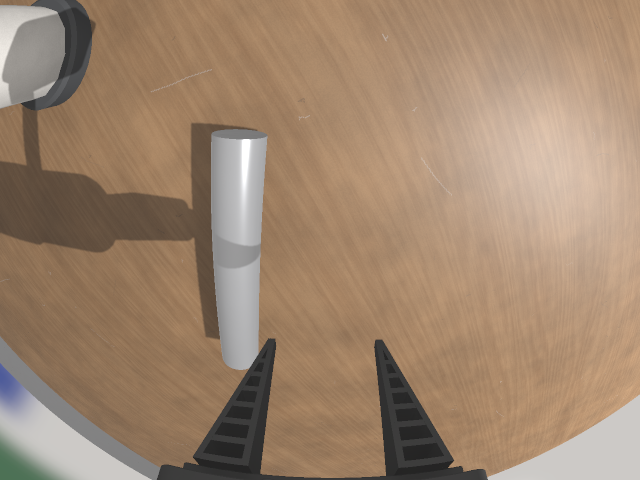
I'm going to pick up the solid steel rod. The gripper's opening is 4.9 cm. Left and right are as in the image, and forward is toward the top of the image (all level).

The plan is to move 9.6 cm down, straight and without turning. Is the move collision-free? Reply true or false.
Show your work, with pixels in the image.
Path of the gripper's tip: (325, 343) to (326, 246)
Height above the table: 9.0 cm to -0.6 cm
After 9.0 cm, a finger hits the table at (363, 248).
Answer: false

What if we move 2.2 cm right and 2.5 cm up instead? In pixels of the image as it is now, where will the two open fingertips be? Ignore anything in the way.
(319, 384) and (428, 380)

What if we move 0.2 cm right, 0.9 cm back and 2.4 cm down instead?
(286, 322) and (371, 323)

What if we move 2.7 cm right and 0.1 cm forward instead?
(330, 342) and (427, 340)

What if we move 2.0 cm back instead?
(279, 367) and (370, 368)

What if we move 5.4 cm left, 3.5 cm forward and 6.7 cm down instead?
(204, 220) and (279, 220)

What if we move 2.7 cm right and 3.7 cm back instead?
(328, 386) and (412, 383)

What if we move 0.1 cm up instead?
(275, 343) and (374, 344)

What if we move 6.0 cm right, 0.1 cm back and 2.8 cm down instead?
(388, 307) and (465, 304)
